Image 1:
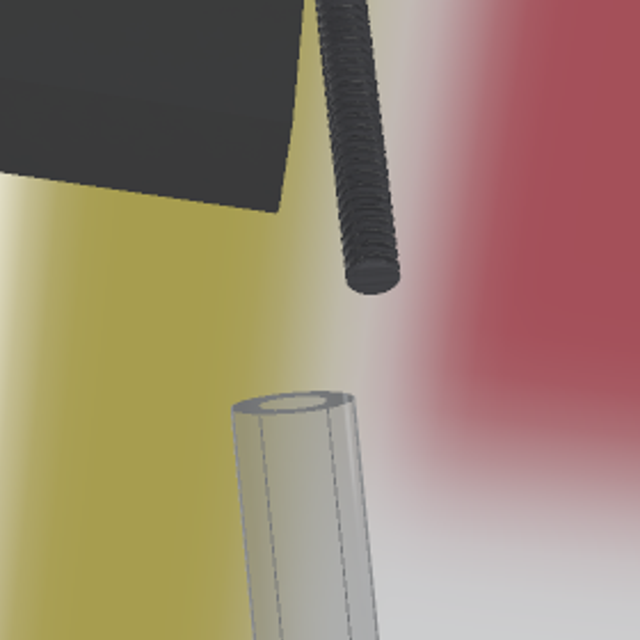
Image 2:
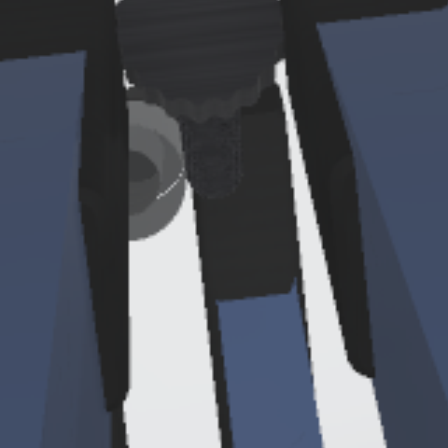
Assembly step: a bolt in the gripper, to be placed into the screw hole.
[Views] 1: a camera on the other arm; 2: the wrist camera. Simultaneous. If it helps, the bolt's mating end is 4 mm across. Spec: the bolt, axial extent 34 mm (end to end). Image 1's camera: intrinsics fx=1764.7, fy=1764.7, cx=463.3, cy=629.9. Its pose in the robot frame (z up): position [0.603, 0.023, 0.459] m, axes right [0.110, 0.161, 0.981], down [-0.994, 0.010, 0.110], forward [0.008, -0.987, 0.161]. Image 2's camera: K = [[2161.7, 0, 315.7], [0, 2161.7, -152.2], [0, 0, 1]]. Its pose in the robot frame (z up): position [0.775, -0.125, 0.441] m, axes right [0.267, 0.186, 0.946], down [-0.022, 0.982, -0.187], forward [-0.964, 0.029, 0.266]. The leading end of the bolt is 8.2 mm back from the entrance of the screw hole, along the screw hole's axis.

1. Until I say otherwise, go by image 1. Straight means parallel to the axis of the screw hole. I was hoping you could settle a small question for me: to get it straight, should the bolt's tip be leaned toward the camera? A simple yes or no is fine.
No
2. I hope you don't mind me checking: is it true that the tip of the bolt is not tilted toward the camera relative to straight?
No
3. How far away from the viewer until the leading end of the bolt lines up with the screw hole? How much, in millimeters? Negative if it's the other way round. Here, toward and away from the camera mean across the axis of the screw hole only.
-1.1
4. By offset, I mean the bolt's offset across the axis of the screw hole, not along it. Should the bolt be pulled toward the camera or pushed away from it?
pulled
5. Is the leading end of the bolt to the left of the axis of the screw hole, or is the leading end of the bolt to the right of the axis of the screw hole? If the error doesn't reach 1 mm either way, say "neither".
Right
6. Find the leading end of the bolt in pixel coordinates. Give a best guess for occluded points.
[373, 280]
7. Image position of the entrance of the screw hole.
[293, 403]
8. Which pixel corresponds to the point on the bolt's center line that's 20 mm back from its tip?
[347, 53]
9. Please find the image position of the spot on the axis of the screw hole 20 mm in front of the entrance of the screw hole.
[264, 117]
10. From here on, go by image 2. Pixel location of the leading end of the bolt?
[214, 172]
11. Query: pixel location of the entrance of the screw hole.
[127, 182]
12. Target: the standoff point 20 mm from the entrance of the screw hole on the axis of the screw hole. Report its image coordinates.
[118, 218]
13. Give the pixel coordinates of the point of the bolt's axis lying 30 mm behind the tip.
[201, 41]
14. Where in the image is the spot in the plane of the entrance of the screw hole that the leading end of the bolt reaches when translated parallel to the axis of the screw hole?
[213, 160]
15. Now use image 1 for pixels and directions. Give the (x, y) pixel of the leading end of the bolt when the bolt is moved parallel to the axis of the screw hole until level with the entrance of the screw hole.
[385, 397]
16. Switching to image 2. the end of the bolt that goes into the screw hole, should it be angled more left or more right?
left
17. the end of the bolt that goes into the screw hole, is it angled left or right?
right
